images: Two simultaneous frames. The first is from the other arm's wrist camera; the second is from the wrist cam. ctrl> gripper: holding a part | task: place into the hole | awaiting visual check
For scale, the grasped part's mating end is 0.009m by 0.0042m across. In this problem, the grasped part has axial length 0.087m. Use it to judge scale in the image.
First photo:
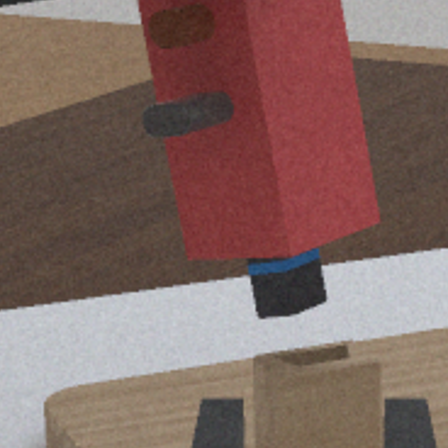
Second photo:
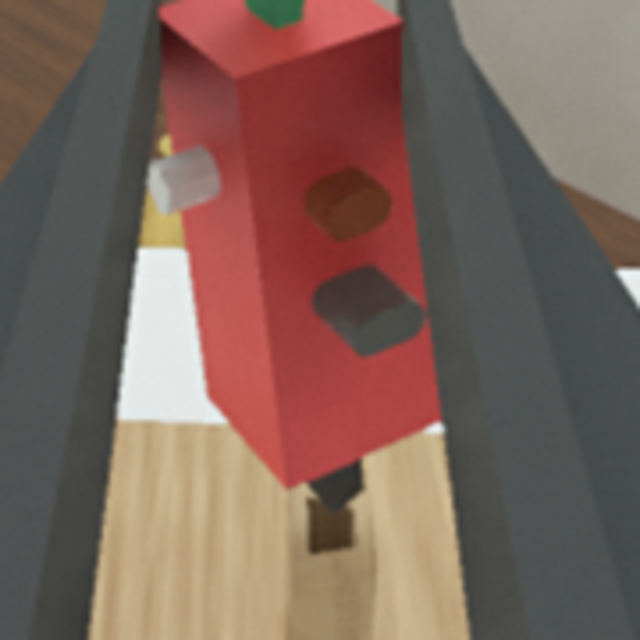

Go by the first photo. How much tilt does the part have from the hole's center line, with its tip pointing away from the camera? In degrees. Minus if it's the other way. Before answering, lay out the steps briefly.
If it were straight, the part would be seen about 72° from end-on
It's seen about 79° from end-on
Its top leans 79 - 72 = 7° further from the camera, so its tip points nearer to the camera
Answer: -7

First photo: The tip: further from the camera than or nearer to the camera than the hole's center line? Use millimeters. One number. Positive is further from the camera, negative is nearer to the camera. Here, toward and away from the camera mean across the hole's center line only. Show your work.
The first photo: tip at (297, 308), hole at (316, 356)
The second photo: tip at (329, 482), hole at (331, 526)
Let g be the gap along the axis, d the offset away from the first photo's camera, and s the offset to the right in the first photo
s ≈ -2.1 mm
In the first photo it looks 5.4 mm out along the axis: 0.95 g + 0.33 d = 5.4
In the second photo it looks -0.4 mm across the axis (right is positive): -0.95 d + 0.32 s = -0.4
Solving: g = 5.8 mm, d = -0.3 mm
Answer: -0.3

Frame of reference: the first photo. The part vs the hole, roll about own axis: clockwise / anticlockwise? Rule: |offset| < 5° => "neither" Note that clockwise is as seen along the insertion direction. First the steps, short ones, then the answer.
Across its tip, its midline runs from (283, 308) to (311, 308)
Matched to the hole, that would run from (290, 306) to (304, 310)
So it's rolled about 27° anticlockwise
Answer: anticlockwise

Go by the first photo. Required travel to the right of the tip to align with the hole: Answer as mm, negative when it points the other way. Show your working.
Tip at (297, 308), hole at (316, 356)
Gap along the axis ≈ 5.9 mm
Pushed straight in, it lands at (298, 357)
Its miss has a component of 18.5 px to the left
Scale that way ≈ 8.72 px/mm
Offset = 18.5 / 8.72 = 2.1 mm
Answer: +2.1
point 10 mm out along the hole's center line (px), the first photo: (315, 272)
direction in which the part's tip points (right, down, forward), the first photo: [0.18, 0.97, 0.16]
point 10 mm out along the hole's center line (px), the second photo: (338, 429)
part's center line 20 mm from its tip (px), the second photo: (307, 296)
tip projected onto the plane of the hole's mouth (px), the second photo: (326, 538)
